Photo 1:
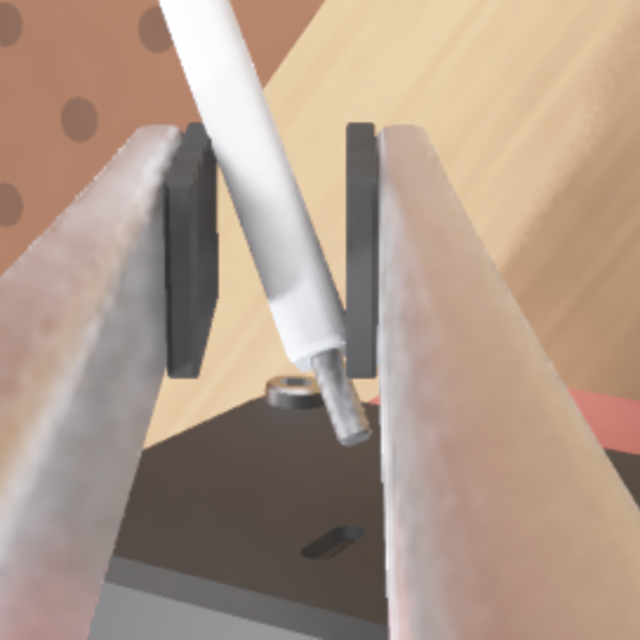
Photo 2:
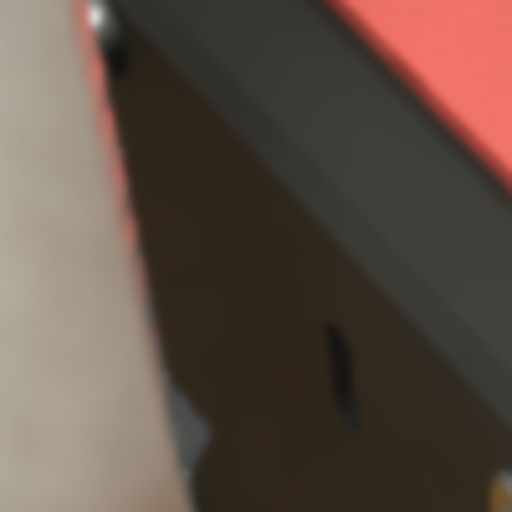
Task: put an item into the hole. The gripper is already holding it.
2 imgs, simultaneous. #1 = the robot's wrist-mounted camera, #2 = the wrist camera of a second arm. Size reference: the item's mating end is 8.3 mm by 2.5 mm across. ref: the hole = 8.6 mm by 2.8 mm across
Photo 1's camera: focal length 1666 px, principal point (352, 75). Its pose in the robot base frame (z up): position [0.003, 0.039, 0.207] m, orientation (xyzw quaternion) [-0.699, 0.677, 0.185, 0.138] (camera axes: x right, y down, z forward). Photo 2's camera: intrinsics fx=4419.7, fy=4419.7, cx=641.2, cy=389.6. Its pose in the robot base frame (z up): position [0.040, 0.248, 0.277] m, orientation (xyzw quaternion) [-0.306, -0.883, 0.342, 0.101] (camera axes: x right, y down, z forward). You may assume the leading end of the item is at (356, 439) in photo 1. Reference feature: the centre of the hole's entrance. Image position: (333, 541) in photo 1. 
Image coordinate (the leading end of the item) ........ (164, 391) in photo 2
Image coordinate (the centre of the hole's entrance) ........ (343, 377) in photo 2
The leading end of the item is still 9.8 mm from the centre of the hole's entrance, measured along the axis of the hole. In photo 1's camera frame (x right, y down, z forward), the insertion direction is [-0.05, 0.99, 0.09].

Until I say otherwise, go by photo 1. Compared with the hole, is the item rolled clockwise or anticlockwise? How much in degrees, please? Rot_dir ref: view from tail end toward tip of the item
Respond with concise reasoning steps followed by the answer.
Across its tip, its midline runs from (341, 445) to (371, 434)
Matched to the hole, that would run from (343, 445) to (369, 434)
So it's rolled about 27° anticlockwise
Answer: Anticlockwise, 27°

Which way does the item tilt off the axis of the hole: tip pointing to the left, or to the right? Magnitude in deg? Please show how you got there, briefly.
Tip at (356, 439)
30 mm back along its center line: (230, 97)
If it were straight, that would be at (377, 61)
The difference has a component of 148.9 px to the left
At about 12.41 px/mm, that's 148.9 / 12.41 = 12.0 mm
Its tail end leans asin(12.0 / 30) = 24° that way, so its tip points to the right
Answer: Right, 24°

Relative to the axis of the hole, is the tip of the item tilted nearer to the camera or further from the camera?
Nearer

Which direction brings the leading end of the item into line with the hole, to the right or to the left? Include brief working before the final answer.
Tip at (356, 439), hole at (333, 541)
Gap along the axis ≈ 9.8 mm
Pushed straight in, it lands at (350, 560)
Its miss has a component of 17.6 px to the right
Scale that way ≈ 12.4 px/mm
Offset = 17.6 / 12.4 = 1.4 mm
Answer: Left

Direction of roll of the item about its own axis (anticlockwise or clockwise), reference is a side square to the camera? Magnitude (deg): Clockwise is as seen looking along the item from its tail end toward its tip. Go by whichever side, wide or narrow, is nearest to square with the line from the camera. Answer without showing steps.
Clockwise, 2°

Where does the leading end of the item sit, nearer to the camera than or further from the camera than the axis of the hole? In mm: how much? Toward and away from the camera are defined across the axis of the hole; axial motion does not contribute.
Nearer, 3.8 mm

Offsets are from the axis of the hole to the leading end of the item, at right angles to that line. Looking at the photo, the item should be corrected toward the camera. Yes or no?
No
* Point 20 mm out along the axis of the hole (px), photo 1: (346, 301)
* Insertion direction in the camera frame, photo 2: [0.82, -0.45, 0.36]
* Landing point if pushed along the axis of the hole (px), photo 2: (311, 314)
